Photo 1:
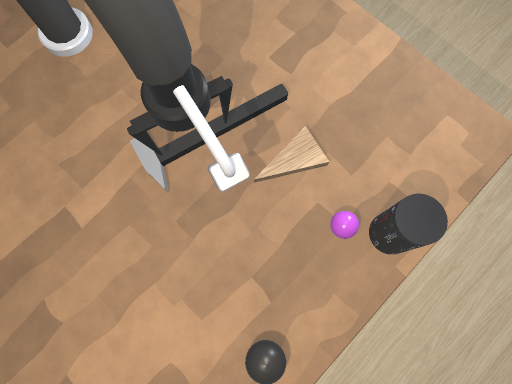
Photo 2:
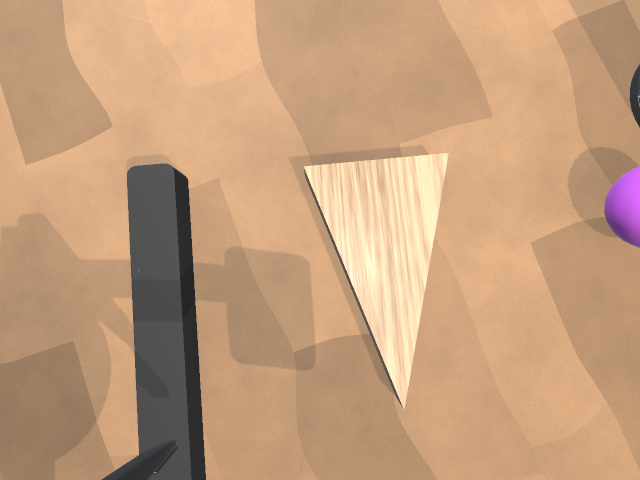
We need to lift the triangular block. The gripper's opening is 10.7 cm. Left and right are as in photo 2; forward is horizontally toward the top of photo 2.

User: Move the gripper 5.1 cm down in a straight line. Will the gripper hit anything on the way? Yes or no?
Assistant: Yes
